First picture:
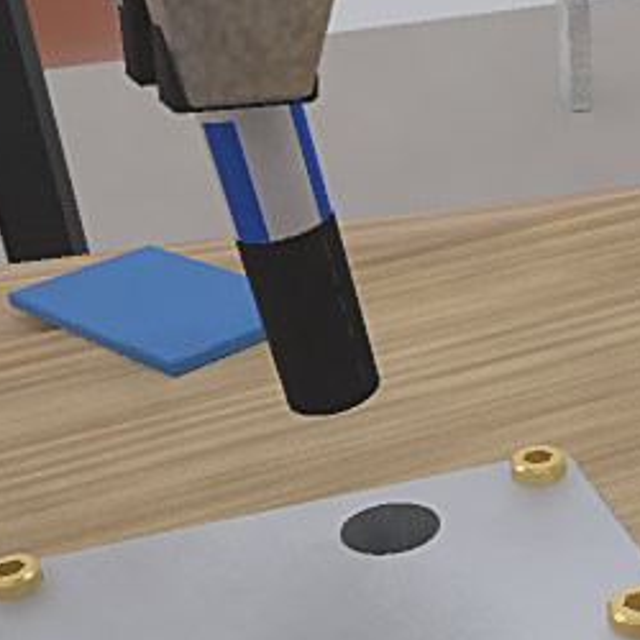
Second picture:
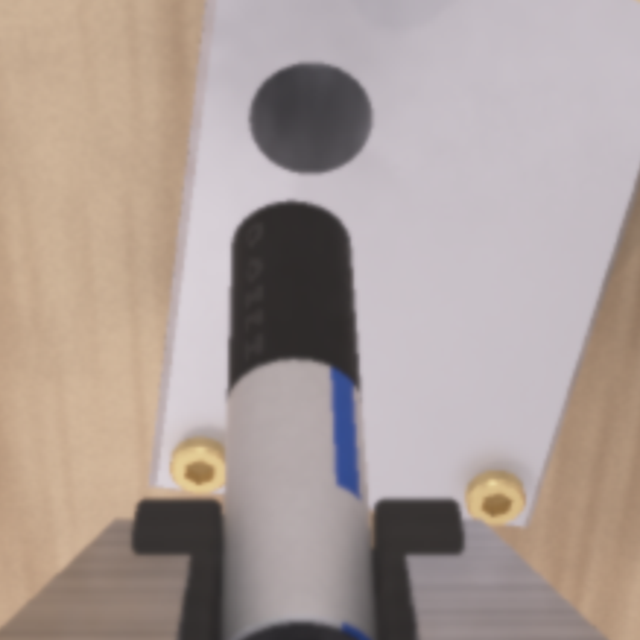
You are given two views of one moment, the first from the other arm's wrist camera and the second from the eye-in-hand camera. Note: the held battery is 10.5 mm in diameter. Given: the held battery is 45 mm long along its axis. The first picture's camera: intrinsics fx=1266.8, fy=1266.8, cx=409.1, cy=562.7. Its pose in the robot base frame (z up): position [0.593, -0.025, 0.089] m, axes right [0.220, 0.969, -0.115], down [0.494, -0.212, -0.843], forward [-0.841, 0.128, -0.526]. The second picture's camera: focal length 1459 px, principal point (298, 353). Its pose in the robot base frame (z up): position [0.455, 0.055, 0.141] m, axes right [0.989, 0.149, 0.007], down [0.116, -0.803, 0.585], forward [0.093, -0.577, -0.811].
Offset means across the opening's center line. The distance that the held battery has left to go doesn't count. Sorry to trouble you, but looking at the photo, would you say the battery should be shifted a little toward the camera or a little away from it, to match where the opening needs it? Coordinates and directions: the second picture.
toward
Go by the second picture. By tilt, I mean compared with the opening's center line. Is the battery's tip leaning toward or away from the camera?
It's leaning toward the camera.
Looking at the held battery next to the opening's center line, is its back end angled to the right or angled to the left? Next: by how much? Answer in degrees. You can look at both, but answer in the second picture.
right, 0.4°
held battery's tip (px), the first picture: (334, 394)
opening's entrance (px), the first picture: (390, 528)
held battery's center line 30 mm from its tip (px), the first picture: (254, 123)
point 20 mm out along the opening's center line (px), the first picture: (367, 369)
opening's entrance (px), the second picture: (310, 119)
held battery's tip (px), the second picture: (291, 246)
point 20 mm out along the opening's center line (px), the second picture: (314, 227)
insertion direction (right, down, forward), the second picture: [-0.01, -0.58, 0.81]
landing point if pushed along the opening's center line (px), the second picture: (290, 152)
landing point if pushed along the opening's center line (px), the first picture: (356, 529)
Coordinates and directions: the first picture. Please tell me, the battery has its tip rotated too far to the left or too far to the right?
Too far to the right.
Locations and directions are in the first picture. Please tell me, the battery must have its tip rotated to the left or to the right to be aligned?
To the left.
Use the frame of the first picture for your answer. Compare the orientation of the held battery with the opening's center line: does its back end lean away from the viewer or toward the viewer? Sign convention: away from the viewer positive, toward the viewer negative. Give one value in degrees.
-2.4
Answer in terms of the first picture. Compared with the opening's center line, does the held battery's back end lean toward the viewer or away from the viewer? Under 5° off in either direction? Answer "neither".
neither
